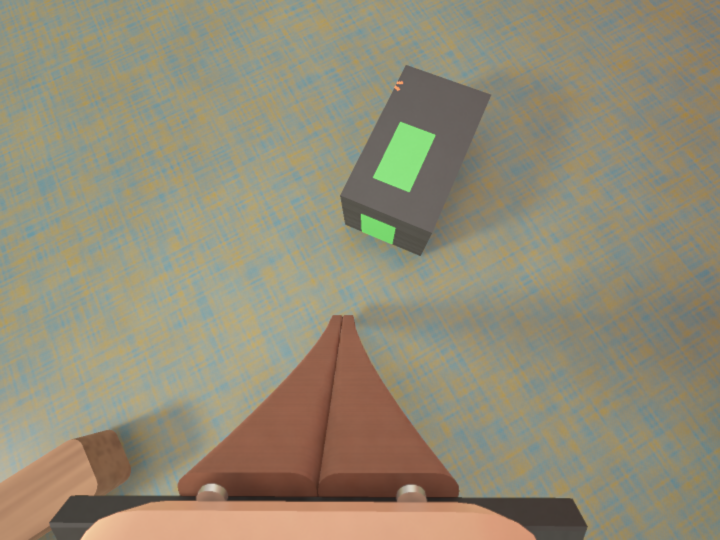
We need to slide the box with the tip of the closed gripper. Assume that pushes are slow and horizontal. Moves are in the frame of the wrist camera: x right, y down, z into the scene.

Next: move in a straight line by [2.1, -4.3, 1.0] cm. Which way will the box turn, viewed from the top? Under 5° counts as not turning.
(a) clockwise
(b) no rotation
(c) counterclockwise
b

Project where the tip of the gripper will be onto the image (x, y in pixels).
[393, 216]

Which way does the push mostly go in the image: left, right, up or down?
up

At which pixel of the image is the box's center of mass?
[413, 163]

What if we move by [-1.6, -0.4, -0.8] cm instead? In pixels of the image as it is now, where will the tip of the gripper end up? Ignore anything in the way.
[298, 312]

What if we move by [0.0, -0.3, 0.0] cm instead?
[343, 314]

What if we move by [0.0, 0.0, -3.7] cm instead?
[337, 339]
